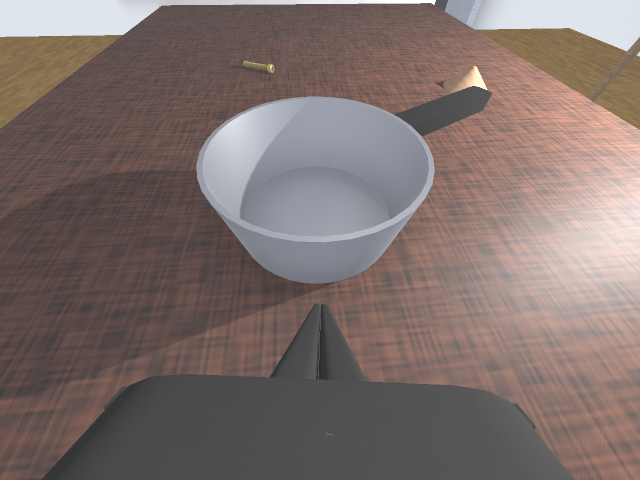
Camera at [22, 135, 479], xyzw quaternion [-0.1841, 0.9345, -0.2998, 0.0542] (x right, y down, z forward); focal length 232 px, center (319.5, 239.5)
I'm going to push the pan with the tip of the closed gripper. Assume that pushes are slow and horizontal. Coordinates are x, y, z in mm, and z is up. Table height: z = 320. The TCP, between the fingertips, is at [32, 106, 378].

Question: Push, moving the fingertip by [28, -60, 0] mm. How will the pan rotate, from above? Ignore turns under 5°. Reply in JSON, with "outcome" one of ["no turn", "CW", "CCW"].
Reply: {"outcome": "no turn"}
